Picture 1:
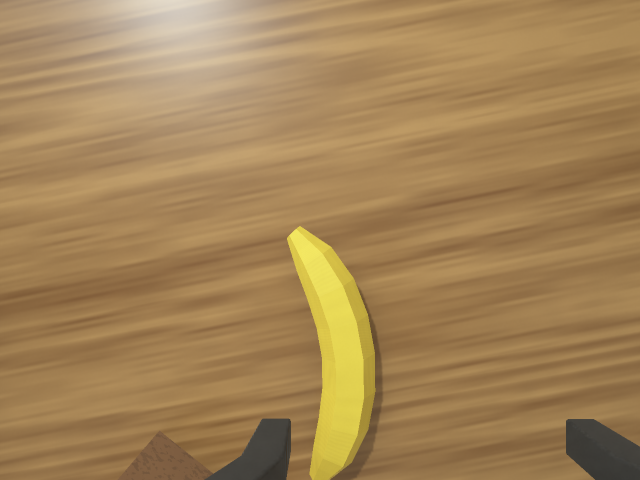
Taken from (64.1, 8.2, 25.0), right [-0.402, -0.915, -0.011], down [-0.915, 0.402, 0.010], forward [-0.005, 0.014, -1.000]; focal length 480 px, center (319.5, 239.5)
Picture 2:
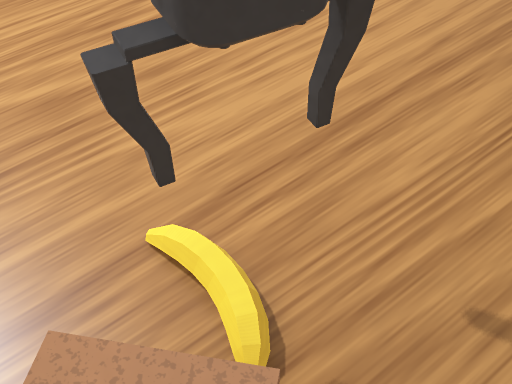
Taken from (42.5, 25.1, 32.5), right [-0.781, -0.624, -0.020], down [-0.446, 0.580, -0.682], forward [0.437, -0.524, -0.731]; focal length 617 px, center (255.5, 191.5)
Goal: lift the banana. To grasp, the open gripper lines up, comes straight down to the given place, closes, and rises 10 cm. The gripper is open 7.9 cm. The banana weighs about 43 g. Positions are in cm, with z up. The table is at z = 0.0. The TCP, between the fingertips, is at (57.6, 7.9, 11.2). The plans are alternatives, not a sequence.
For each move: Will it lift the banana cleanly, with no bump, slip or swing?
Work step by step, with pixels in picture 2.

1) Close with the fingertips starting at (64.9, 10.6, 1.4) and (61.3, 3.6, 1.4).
Open fingertips: (136, 234) and (247, 196)
Their height above the table: 1.4 cm
Way in: clear.
The fingers overlap it by 0.4 cm from their tips.
They meet a corner or a slope.
That's too steep for friction to hold.
Answer: No.

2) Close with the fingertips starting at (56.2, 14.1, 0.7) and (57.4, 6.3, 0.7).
Open fingertips: (200, 353) and (267, 256)
Their height above the table: 0.7 cm
Way in: clear.
The fingers overlap it by 1.6 cm from their tips.
Width at the pads: 3.8 cm
Once gripped, the pads press on it about 5° from head-on.
Weight: about 43 g
Center of mass: (218, 284), 1.6 cm horizontally from the middle of where it's gripped
The pads can hold that.
Answer: Yes.

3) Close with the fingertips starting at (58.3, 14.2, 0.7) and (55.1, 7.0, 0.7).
Open fingertips: (171, 334) and (289, 280)
Their height above the table: 0.7 cm
Way in: clear.
The fingers overlap it by 1.5 cm from their tips.
Width at the pads: 2.7 cm
Once gripped, the pads press on it about 5° from head-on.
Weight: about 43 g
Center of mass: (218, 284), 1.8 cm horizontally from the middle of where it's gripped
The pads can hold that.
Answer: Yes.
